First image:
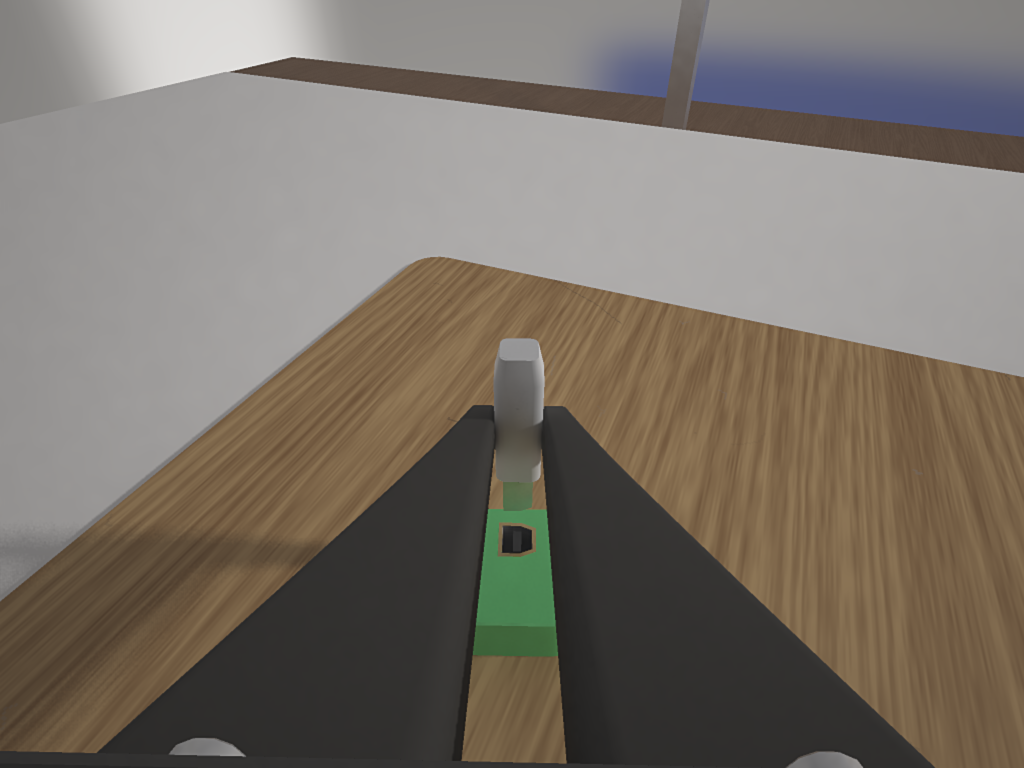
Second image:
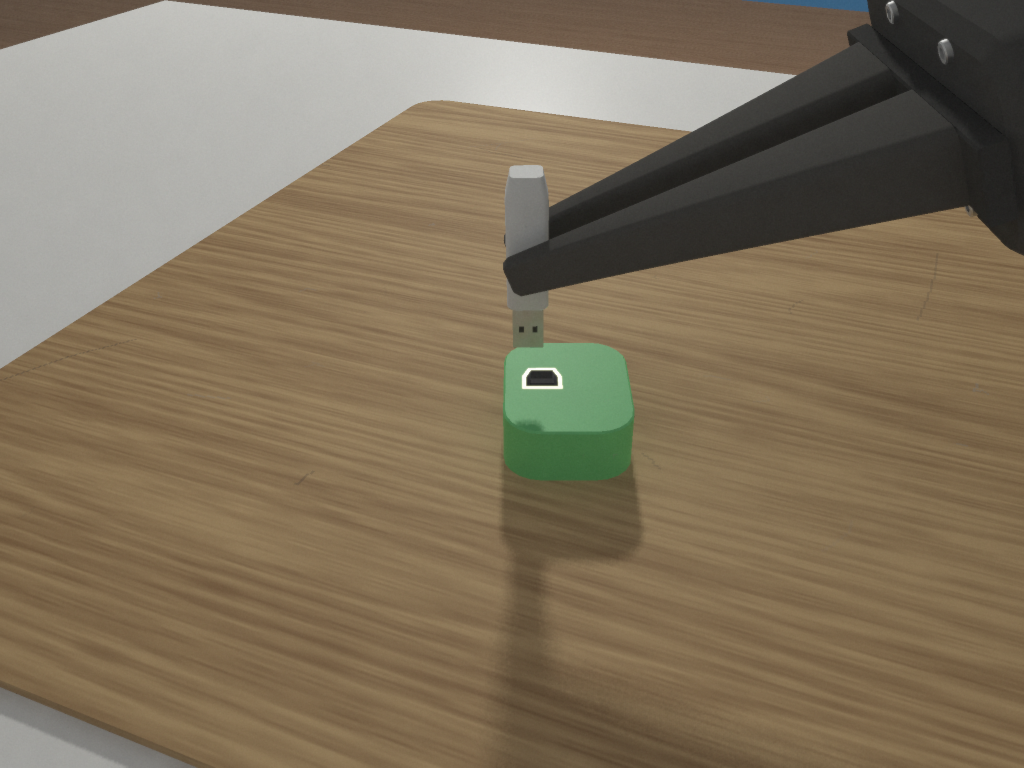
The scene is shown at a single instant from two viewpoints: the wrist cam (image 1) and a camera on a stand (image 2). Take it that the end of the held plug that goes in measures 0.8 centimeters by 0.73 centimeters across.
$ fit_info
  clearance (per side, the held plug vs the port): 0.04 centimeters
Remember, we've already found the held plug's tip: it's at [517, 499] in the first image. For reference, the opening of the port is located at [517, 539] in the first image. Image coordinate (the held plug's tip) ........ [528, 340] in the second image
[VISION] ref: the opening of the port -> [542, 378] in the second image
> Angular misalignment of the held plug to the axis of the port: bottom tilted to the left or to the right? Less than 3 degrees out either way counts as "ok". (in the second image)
ok

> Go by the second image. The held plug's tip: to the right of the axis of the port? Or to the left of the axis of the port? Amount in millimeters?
3.8 mm left

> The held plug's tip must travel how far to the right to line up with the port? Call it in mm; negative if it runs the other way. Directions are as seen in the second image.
3.8

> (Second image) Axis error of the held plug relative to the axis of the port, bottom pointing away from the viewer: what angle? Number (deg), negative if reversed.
0
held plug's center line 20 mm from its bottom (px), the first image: [518, 443]
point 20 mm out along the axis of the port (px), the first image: [517, 490]
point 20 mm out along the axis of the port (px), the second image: [543, 314]
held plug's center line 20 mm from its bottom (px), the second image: [527, 273]
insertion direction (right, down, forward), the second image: [0.00, 0.83, 0.55]
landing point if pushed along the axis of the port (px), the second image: [528, 378]
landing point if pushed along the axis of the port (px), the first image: [517, 527]
